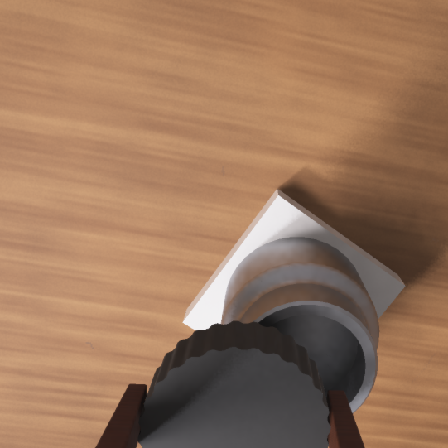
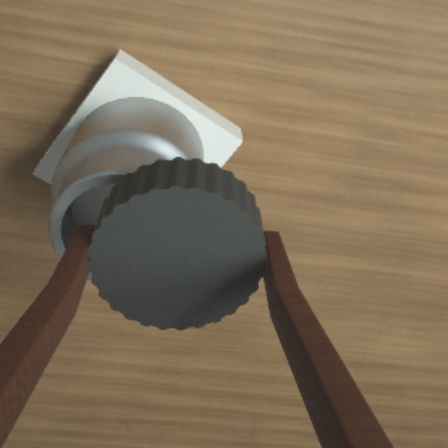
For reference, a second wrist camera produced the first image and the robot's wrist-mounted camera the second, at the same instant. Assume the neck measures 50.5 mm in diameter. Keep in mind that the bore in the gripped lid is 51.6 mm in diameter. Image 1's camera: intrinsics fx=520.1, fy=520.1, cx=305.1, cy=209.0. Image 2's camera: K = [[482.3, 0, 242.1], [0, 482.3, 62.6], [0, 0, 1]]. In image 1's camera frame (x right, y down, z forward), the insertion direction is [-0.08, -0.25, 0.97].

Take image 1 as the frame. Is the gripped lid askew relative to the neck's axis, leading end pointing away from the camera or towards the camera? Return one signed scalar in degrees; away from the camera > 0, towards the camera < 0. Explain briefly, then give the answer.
If it were straight, the gripped lid would be seen about 34° from end-on
It's seen about 34° from end-on
Its rear end leans 34 - 34 = 0°
So: 0
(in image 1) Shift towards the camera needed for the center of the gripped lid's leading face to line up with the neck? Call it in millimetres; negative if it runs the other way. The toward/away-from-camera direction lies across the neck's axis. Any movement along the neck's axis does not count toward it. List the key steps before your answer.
Image 1: leading end at (237, 400), neck at (305, 370)
Image 2: leading end at (181, 228), neck at (119, 232)
Let g be the gap along the axis, d the offset away from image 1's camera, and s the offset to the right in image 1
s ≈ -22.8 mm
In image 1 it looks 5.7 mm out along the axis: 0.53 g + 0.84 d + 0.1 s = 5.7
In image 2 it looks -5.1 mm out along the axis: 0.63 g - 0.75 d + 0.23 s = -5.1
Solving: g = 6.6 mm, d = 5.3 mm
So: 5.3
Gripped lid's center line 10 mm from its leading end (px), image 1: (236, 419)
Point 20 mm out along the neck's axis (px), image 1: (311, 406)
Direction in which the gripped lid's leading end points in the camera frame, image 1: [-0.09, -0.24, 0.97]
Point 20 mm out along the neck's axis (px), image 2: (109, 273)
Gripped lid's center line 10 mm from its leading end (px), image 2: (179, 247)
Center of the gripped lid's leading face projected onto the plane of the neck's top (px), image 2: (181, 216)
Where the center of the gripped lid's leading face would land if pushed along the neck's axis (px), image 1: (238, 388)
